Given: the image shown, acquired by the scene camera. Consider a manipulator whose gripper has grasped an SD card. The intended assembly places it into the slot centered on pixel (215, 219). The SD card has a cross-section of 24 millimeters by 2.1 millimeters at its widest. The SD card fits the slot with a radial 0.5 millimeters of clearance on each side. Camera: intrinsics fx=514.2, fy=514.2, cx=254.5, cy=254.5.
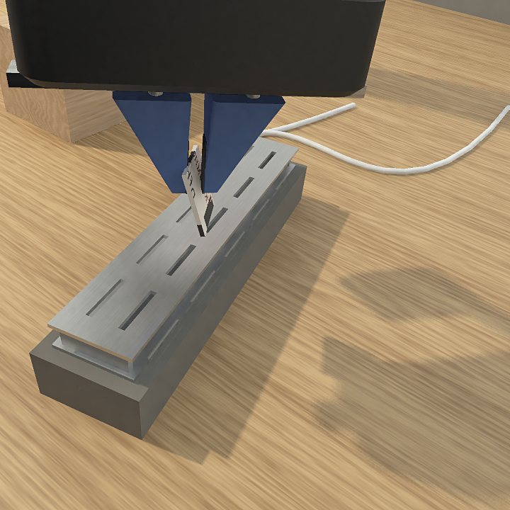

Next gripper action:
Tilt the SD card's rear end 15.6° right, pivoting on its leading end. Turn it 16.2° clockwise, as seen from its rear end. Move the SD card 4 mm right and 31 mm away from the camera. Then slide it straight in.
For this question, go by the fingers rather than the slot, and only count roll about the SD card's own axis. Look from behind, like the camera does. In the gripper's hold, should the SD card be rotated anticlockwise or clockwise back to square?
It should be rotated anticlockwise by 18.6 degrees.
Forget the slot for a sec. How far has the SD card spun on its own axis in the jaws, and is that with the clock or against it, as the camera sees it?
18.6 degrees with the clock
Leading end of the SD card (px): (207, 220)
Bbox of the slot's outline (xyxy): [202, 207, 228, 232]
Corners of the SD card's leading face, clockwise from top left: (210, 204), (214, 204), (205, 236), (200, 237)
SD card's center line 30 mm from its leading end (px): (191, 163)
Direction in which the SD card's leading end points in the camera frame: [0.17, 0.75, 0.64]
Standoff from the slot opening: 22 mm
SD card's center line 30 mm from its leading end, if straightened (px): (210, 162)
